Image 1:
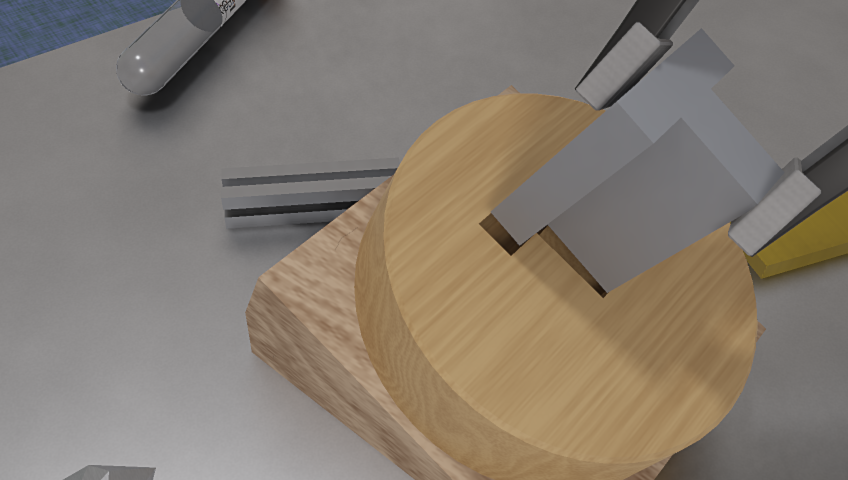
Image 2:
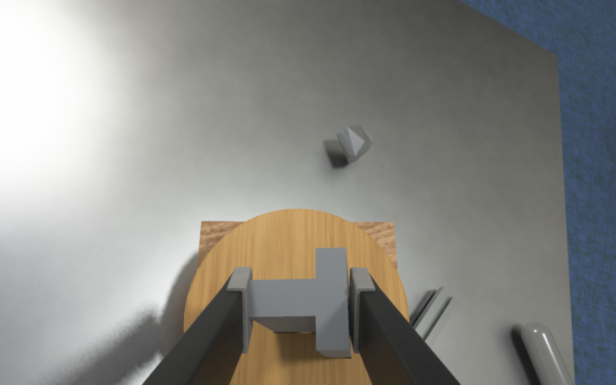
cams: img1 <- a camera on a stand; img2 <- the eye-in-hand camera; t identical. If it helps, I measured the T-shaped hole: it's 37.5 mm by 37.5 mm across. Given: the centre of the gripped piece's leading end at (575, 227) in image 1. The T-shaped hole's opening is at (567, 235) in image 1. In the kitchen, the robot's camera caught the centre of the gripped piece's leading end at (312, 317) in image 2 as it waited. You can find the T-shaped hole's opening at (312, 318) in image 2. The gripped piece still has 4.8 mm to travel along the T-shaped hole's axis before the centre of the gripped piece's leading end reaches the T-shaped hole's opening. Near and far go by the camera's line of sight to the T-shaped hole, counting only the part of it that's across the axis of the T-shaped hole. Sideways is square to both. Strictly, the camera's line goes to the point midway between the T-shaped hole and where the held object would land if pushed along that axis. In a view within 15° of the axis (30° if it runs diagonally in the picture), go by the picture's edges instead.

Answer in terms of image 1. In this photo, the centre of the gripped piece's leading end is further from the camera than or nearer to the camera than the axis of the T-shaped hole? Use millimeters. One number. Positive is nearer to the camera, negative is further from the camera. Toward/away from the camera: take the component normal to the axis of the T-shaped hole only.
0.1

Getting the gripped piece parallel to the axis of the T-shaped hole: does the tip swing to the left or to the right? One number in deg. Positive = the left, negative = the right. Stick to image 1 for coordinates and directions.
-7

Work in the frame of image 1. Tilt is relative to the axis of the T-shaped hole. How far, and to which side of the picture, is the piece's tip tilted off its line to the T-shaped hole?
7° to the left

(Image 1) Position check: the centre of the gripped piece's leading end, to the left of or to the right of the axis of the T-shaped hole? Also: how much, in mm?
Right, 0.1 mm

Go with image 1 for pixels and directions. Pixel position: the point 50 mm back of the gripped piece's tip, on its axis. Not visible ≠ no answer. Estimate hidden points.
(693, 142)

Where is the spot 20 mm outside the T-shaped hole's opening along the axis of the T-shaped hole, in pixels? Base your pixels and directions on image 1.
(602, 199)

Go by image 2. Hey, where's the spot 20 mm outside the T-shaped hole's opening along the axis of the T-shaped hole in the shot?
(313, 312)

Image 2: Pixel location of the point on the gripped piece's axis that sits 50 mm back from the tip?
(299, 300)

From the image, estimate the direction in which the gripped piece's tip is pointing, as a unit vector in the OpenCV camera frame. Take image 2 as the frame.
[0.10, 0.38, 0.92]

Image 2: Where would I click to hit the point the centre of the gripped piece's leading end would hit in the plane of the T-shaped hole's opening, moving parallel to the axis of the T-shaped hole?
(311, 318)

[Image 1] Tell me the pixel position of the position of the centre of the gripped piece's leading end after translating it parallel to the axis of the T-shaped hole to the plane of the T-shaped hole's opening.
(568, 235)
